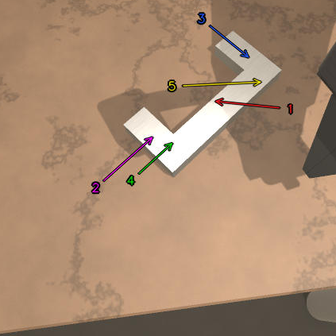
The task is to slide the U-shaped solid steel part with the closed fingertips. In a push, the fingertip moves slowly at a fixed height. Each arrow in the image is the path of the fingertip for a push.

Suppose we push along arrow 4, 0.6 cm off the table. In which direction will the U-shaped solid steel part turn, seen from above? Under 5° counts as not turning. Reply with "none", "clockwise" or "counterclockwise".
none
